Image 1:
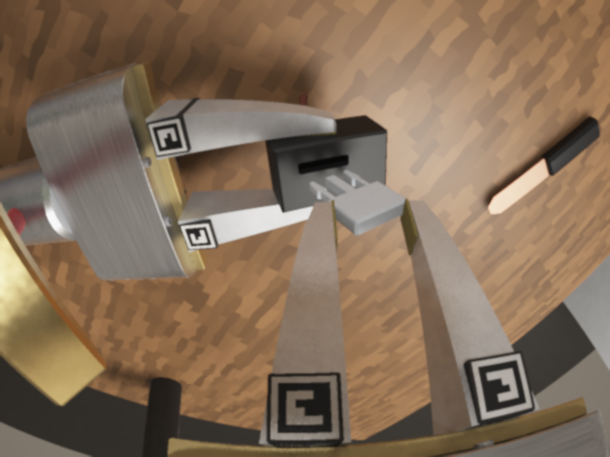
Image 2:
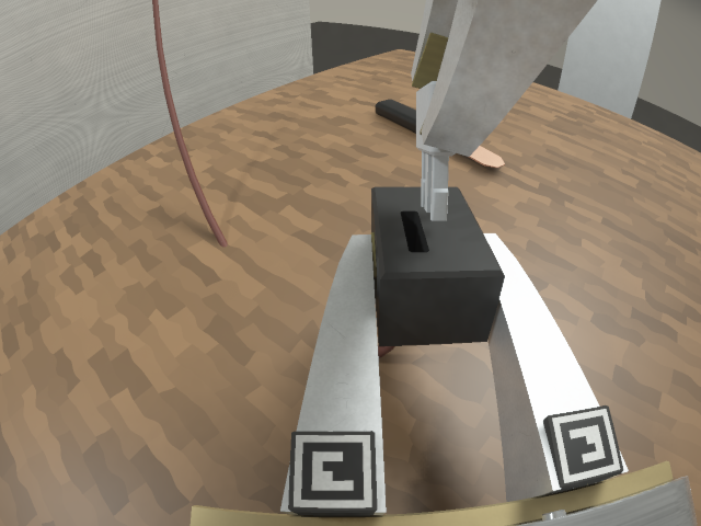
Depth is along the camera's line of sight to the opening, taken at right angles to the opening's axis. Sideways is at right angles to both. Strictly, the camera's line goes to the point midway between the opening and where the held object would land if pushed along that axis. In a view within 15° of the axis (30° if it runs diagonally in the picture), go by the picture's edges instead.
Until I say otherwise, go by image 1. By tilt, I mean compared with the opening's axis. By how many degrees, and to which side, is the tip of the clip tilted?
14° to the left

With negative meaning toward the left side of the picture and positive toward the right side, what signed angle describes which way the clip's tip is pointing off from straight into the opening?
-14°

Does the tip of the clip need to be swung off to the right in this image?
Yes.

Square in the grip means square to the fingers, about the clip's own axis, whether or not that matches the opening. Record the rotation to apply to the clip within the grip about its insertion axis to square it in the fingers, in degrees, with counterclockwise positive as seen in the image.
-3°

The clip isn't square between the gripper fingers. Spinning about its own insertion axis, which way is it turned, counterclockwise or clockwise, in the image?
counterclockwise

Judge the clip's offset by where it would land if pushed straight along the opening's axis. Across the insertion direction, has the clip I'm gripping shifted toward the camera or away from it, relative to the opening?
It has shifted away from the camera.

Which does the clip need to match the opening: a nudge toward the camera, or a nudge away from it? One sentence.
It needs a nudge toward the camera.
